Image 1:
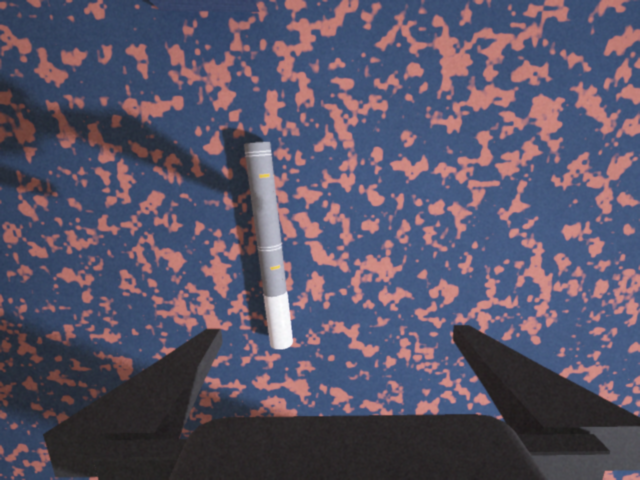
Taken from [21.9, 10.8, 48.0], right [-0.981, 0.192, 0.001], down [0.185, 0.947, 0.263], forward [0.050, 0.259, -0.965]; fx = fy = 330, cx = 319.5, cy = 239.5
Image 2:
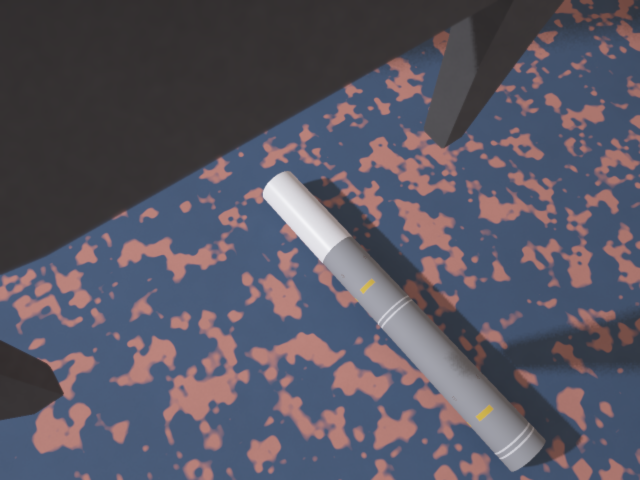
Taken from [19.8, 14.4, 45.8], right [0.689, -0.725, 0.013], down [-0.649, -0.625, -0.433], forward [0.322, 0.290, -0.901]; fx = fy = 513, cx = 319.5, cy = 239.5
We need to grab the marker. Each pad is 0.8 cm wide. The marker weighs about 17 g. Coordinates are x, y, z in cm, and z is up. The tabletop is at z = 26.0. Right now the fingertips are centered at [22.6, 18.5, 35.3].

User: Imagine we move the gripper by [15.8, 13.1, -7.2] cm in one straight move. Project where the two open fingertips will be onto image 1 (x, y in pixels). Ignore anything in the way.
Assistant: [95, 468] and [224, 466]

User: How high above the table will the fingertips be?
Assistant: 2.1 cm

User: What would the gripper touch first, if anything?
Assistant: Nothing
